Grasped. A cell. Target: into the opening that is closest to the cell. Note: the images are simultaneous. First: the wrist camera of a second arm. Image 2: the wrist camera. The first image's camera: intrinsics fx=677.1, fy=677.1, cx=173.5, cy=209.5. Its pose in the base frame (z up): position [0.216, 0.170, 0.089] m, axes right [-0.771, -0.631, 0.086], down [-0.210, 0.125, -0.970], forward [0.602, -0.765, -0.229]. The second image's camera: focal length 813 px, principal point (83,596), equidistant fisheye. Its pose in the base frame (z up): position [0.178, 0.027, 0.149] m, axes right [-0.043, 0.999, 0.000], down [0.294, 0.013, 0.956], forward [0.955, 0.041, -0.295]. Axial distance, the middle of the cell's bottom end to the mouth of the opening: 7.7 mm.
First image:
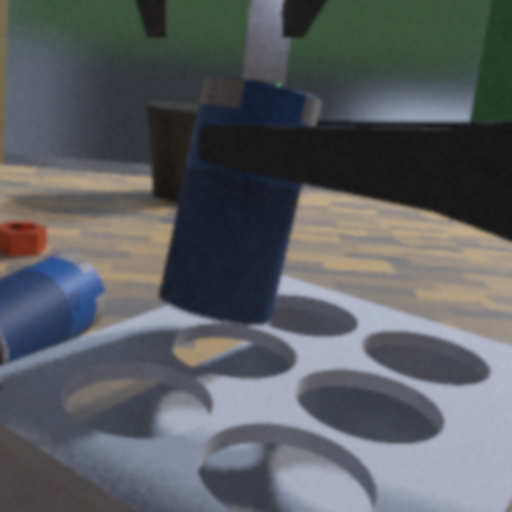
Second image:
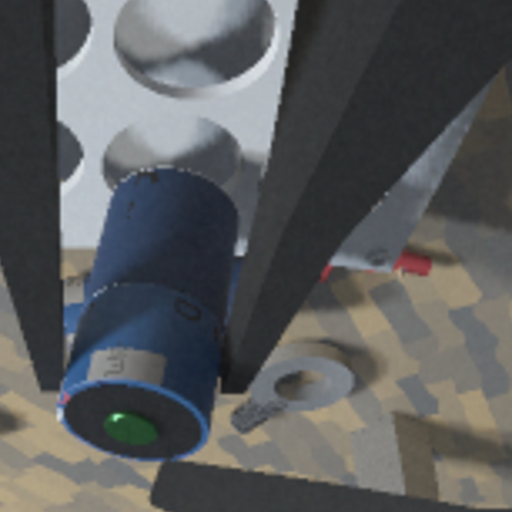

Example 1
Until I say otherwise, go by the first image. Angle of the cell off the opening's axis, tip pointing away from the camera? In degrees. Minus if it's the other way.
-9.5
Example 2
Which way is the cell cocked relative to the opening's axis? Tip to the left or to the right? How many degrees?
Left, 6.3 degrees
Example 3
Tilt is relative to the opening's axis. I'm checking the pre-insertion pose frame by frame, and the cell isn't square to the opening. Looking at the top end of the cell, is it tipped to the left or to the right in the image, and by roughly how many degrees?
To the right, about 6.3°
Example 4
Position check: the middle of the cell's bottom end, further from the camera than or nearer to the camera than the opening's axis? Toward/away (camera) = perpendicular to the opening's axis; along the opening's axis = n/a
Further
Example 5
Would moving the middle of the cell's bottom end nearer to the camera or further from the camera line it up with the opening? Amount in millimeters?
Nearer, 2.8 mm
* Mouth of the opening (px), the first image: (233,348)
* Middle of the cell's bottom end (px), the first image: (214,308)
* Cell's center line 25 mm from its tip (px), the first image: (238,200)
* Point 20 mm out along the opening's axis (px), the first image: (243,263)
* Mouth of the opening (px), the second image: (173,166)
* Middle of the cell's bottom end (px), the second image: (174,214)
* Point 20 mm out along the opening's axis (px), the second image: (180,239)
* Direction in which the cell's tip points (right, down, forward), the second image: [0.20, -0.93, 0.30]
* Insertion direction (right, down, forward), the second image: [0.00, -0.96, 0.29]
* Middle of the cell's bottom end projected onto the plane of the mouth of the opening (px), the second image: (172,187)
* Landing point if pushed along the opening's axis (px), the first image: (210,340)
